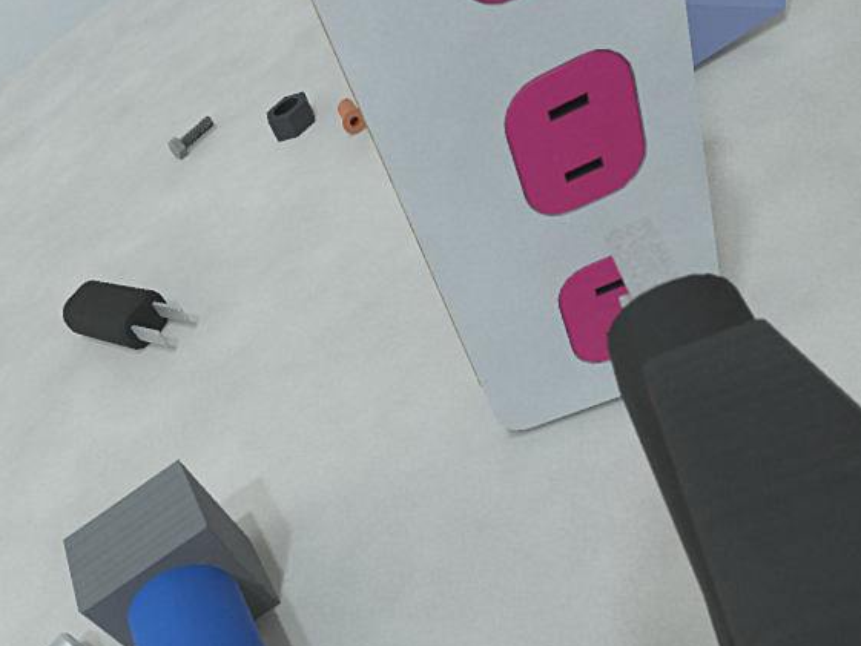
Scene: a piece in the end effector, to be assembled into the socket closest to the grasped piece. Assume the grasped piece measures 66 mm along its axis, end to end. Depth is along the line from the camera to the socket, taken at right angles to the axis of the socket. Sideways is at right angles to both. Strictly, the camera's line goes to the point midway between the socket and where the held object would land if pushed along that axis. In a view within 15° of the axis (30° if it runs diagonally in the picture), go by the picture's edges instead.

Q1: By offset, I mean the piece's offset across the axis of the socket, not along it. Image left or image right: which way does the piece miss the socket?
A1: Image left
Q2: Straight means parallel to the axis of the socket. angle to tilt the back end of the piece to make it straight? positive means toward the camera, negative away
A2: +3°
